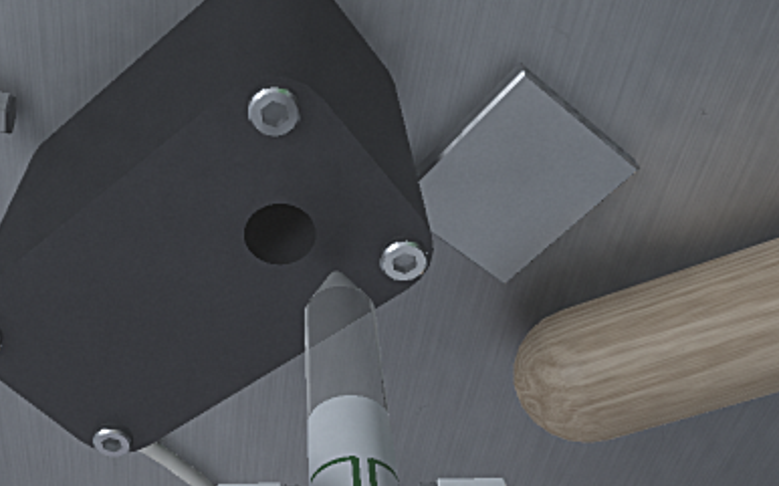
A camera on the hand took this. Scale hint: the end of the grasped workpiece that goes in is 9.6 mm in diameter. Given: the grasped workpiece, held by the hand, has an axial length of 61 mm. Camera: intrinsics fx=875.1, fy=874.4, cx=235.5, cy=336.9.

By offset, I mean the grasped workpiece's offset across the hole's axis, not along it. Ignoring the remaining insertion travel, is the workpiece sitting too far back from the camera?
Yes.
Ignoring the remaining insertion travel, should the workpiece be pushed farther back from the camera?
No.
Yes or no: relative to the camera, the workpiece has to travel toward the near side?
Yes
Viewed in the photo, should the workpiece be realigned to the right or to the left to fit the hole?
Left
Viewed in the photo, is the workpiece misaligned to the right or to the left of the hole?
Right
